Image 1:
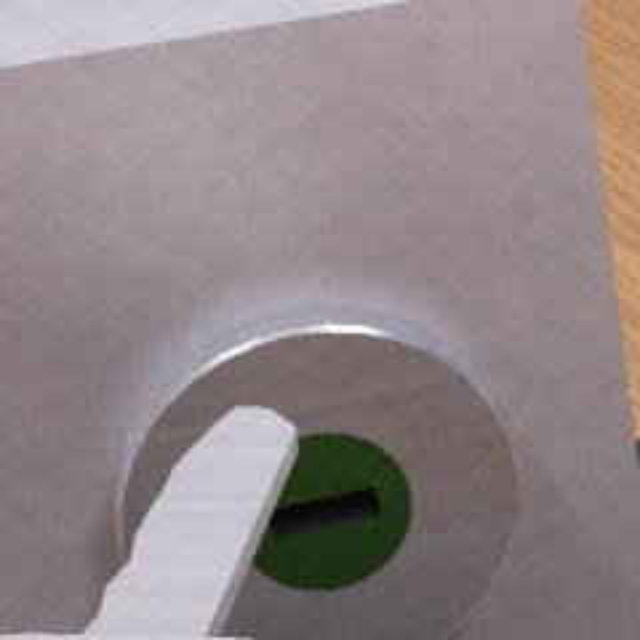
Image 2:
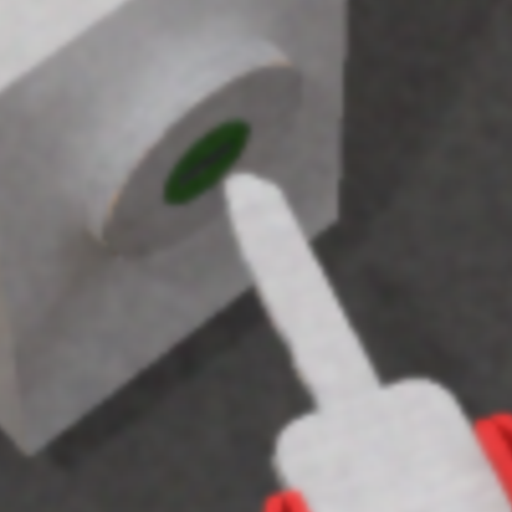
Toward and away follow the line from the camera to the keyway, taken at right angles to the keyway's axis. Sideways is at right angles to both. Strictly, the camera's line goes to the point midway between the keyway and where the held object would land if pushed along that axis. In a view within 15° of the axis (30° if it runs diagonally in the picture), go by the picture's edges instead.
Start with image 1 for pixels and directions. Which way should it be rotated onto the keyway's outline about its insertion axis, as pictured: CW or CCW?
CCW

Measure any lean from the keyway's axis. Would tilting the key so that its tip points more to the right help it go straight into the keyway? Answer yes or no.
no

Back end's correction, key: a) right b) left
a

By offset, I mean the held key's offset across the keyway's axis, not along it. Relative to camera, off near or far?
Near

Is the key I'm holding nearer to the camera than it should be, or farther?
It's nearer than it should be.

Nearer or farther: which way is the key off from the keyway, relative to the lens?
Nearer

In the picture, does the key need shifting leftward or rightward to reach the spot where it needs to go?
It needs shifting rightward.

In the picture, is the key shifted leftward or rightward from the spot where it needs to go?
It's shifted leftward.

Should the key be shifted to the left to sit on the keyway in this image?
No
